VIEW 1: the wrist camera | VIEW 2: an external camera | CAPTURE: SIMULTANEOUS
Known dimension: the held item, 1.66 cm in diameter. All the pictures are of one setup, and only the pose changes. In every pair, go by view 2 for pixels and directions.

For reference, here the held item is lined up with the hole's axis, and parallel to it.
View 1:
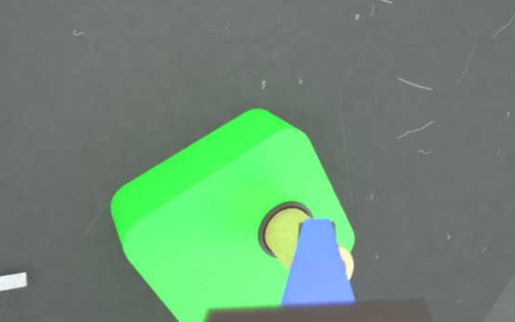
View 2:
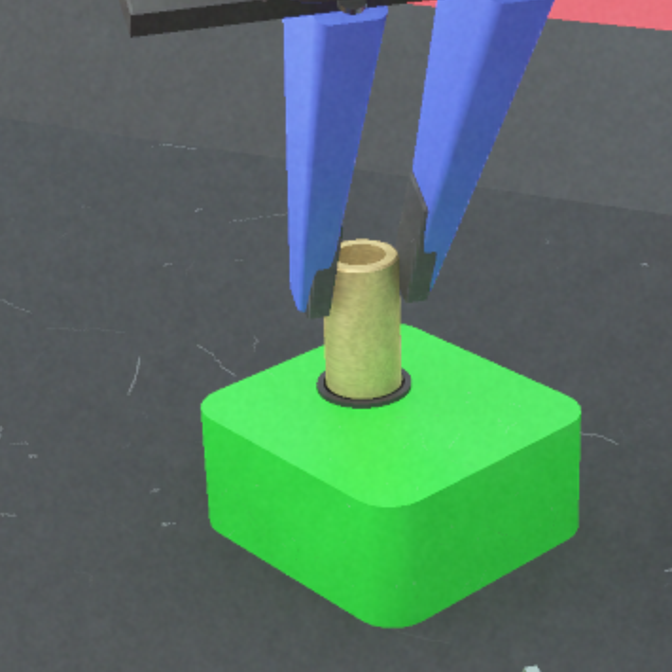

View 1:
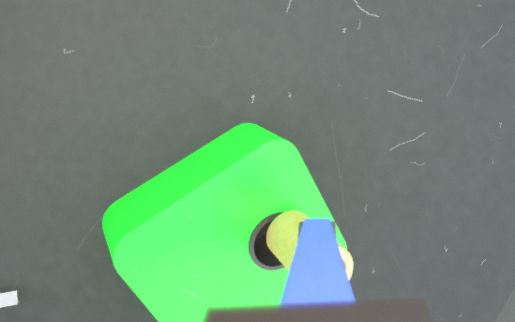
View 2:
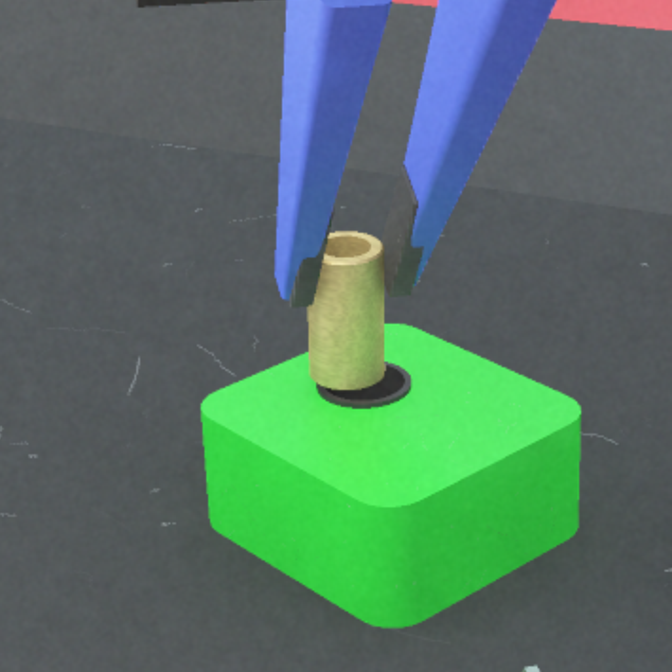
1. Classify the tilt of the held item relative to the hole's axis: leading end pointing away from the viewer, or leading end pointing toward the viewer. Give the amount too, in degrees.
1.0° away
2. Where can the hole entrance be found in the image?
(364, 381)

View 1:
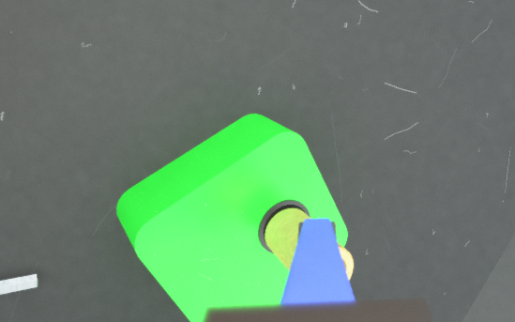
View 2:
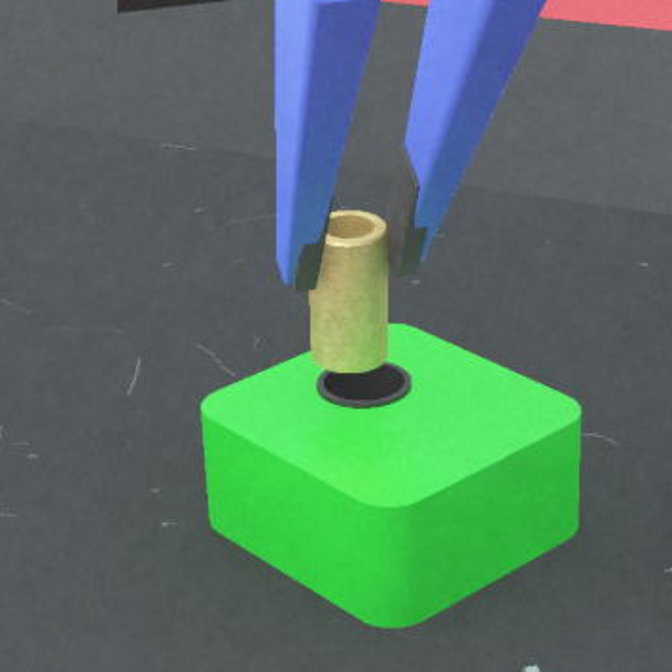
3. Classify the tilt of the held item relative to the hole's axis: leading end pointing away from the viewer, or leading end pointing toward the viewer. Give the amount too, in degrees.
2.5° away
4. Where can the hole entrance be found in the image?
(364, 381)

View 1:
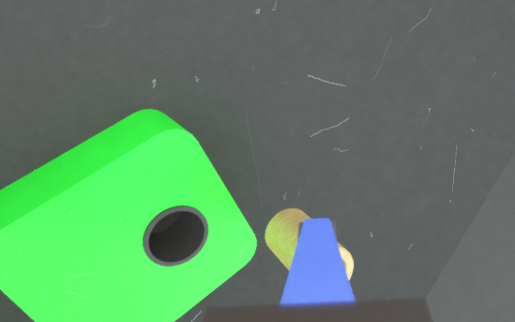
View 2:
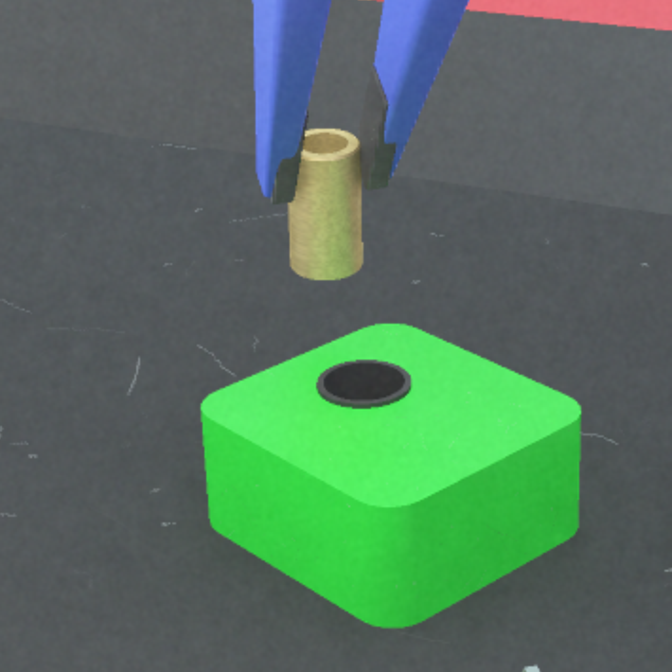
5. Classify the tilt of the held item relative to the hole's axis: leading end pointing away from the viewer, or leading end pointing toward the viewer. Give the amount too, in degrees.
4.3° away
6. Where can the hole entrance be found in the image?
(364, 381)

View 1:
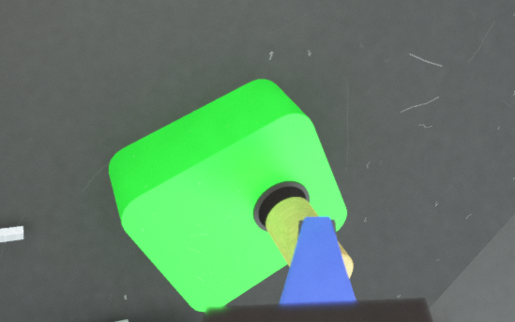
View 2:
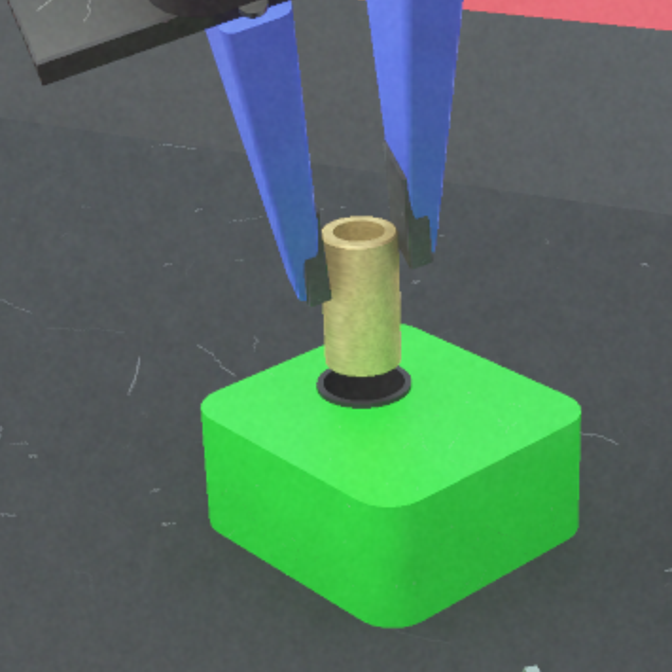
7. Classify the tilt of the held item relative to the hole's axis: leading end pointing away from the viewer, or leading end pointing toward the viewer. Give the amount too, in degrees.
0.0°
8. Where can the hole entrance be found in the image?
(364, 381)
